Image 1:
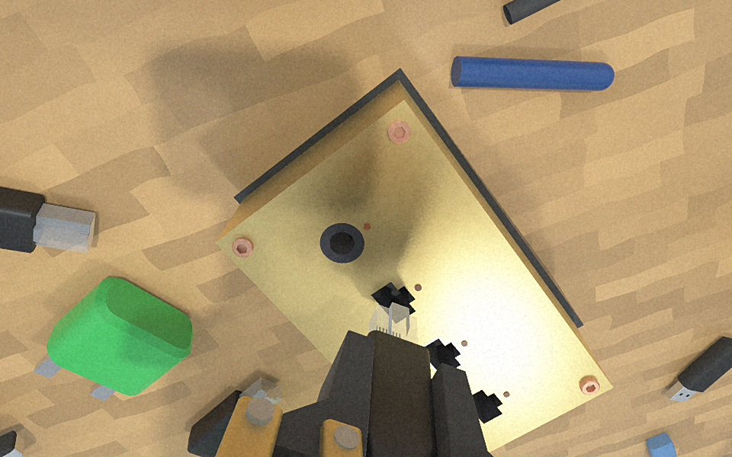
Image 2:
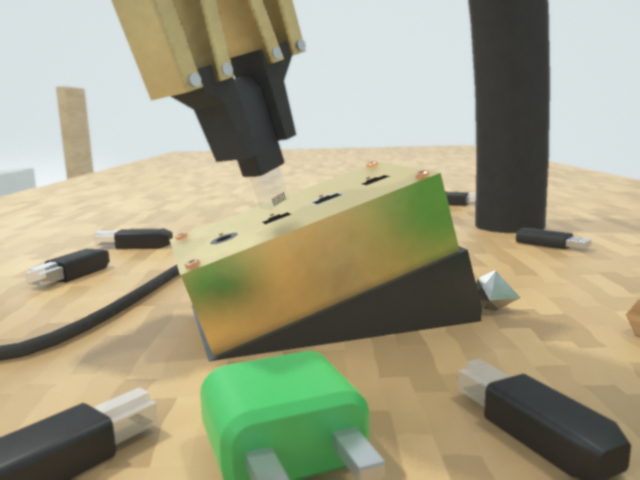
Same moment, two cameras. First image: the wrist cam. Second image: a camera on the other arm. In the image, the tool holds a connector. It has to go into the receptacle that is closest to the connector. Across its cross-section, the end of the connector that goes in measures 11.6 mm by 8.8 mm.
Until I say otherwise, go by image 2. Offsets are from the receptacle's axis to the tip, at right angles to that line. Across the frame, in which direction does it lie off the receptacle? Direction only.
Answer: right
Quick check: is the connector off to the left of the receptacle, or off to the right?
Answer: It's off to the right.
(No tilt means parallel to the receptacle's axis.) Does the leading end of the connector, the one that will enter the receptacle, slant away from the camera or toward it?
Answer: away
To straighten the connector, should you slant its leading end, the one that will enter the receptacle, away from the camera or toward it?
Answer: toward
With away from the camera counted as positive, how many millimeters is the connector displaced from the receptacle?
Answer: -1.0 mm
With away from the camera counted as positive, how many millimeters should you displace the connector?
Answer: 1.0 mm
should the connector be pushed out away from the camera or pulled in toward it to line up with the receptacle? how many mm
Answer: pushed out away from the camera, 1.0 mm
